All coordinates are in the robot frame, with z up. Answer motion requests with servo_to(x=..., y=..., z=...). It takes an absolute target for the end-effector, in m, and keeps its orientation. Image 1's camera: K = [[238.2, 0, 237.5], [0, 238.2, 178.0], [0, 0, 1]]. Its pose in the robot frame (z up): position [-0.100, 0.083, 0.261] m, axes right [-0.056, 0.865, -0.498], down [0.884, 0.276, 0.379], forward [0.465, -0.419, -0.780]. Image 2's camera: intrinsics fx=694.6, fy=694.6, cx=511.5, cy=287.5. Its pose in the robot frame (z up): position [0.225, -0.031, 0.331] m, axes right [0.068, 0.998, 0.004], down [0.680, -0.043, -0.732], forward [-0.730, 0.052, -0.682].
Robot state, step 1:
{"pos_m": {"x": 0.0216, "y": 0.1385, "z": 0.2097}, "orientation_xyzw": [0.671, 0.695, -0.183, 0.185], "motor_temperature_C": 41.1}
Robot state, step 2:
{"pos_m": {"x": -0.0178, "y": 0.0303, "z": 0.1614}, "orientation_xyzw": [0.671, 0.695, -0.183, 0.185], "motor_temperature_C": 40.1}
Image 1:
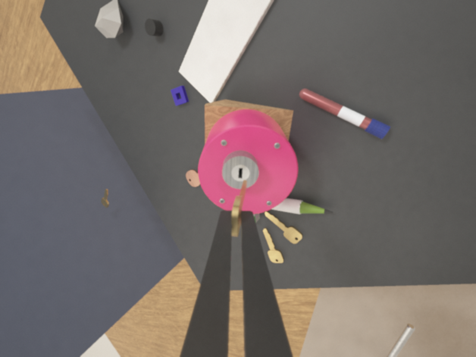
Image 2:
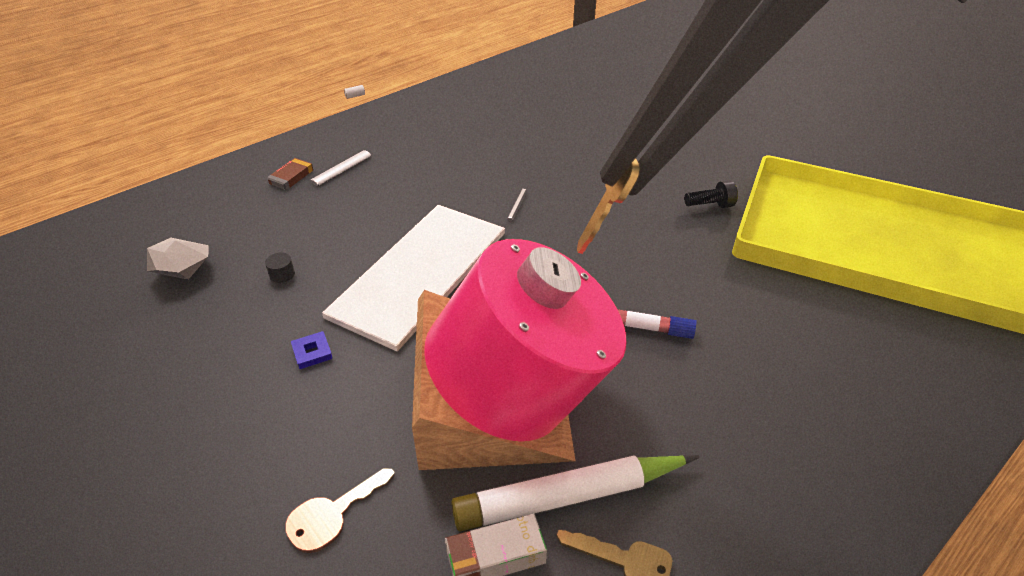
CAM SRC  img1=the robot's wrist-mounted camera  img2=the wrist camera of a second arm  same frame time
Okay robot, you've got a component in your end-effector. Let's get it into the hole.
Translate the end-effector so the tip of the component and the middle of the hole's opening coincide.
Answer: servo_to(x=-0.0186, y=0.0200, z=0.1505)
